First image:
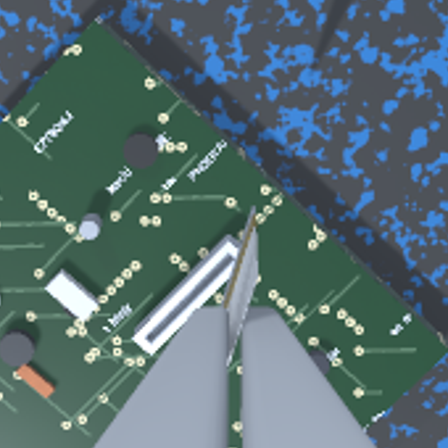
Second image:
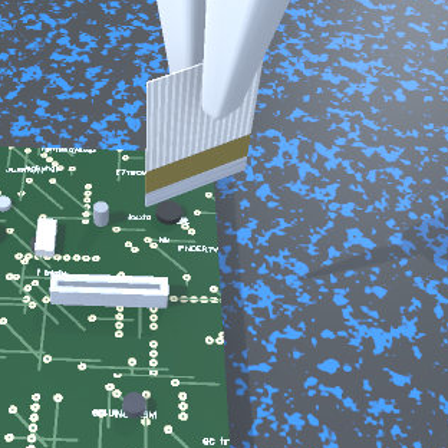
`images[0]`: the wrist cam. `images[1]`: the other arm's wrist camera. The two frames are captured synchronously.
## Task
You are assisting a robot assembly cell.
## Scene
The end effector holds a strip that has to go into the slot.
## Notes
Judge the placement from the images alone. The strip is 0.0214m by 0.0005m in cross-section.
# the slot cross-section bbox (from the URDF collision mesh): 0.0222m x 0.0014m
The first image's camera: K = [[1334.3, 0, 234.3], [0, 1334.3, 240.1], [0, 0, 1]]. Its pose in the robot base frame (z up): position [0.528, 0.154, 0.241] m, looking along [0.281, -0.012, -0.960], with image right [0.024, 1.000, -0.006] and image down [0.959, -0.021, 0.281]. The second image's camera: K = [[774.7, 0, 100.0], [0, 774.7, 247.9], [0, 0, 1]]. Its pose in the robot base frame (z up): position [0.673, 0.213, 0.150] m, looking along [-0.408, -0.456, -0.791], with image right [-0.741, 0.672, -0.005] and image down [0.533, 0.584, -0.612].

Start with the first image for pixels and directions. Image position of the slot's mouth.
(189, 298)
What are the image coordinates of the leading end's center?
(234, 267)
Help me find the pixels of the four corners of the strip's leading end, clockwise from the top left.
(251, 208), (254, 208), (217, 324), (214, 323)
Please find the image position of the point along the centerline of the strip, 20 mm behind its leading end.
(234, 315)
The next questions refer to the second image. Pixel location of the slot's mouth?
(109, 284)
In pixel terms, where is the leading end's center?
(195, 187)
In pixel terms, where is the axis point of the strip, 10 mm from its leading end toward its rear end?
(199, 151)
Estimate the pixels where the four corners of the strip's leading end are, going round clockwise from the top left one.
(147, 204), (241, 168), (243, 170), (148, 206)
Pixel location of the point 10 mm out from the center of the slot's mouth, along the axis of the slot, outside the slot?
(109, 256)
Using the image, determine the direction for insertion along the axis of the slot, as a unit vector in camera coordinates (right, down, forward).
[0.01, 0.61, 0.79]
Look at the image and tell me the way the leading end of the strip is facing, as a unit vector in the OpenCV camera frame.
[0.04, 0.58, 0.81]
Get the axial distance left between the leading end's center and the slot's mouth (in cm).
2.8
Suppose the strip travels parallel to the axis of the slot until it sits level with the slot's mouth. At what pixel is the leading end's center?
(184, 271)
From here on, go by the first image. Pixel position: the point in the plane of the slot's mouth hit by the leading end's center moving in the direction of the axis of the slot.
(235, 220)
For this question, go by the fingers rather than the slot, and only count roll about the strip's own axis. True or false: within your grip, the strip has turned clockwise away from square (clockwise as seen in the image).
True
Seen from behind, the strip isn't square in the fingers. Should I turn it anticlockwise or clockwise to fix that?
anticlockwise
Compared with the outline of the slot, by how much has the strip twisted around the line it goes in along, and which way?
Anticlockwise, 26°.
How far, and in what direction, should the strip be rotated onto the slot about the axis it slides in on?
26 degrees clockwise
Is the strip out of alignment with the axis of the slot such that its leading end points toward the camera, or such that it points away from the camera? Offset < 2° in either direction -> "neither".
toward
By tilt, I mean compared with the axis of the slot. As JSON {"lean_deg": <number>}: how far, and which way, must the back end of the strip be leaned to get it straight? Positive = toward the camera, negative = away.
{"lean_deg": 3}
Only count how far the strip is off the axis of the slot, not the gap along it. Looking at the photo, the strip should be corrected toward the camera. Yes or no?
No
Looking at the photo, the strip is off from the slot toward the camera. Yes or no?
Yes
